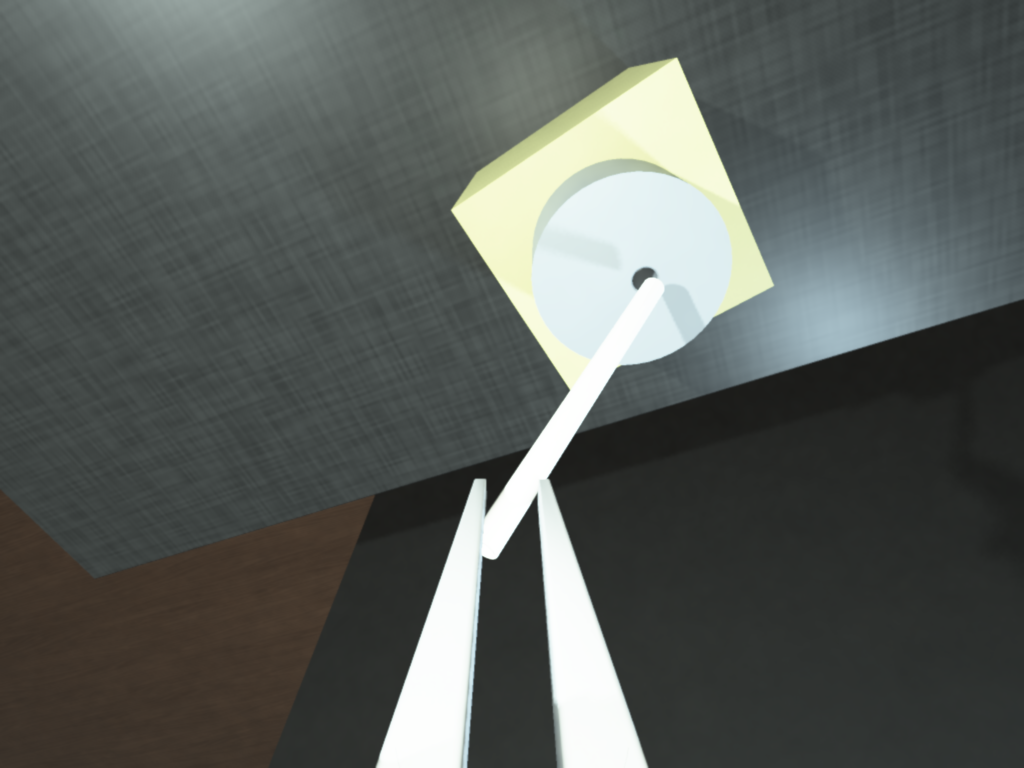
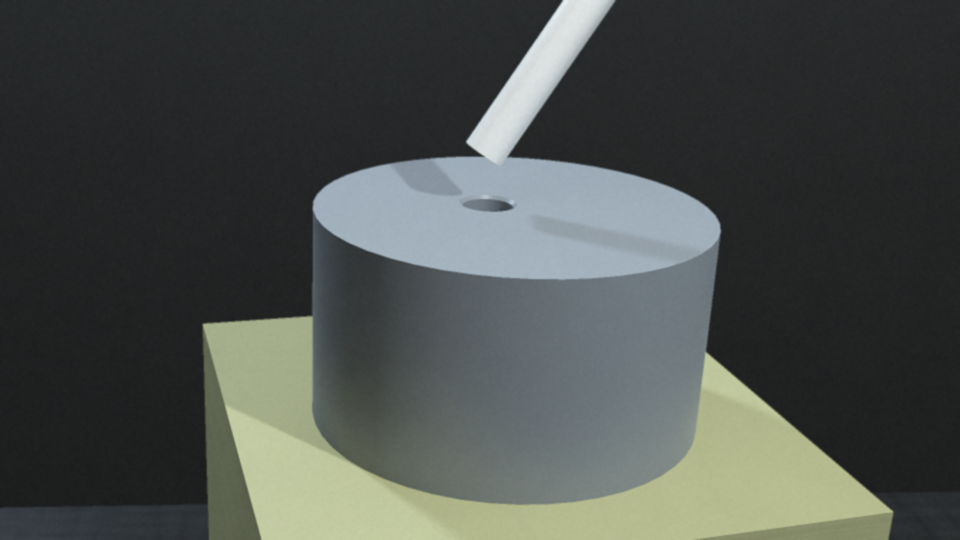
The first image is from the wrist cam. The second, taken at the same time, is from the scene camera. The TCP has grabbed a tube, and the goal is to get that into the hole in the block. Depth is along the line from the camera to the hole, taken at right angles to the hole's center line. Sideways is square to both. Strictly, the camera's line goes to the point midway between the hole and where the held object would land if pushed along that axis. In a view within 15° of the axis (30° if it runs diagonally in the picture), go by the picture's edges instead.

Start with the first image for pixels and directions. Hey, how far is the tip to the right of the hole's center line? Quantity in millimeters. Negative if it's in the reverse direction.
1.3

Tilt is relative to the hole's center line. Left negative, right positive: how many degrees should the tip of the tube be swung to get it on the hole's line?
-33°

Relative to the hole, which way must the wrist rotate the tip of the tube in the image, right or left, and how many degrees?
Left, 33 degrees
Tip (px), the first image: (653, 287)
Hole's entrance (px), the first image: (645, 280)
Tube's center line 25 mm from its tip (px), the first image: (628, 325)
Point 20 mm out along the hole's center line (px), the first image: (655, 297)
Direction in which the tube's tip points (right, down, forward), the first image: [0.50, -0.64, 0.58]
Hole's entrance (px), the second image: (488, 203)
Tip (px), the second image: (483, 153)
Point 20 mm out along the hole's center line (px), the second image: (493, 101)
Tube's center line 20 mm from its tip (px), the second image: (543, 66)
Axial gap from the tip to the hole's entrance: 9.7 mm
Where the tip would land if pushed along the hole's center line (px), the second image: (480, 202)
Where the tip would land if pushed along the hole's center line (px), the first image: (648, 279)

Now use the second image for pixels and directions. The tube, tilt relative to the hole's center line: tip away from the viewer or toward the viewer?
Toward

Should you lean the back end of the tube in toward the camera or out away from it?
toward
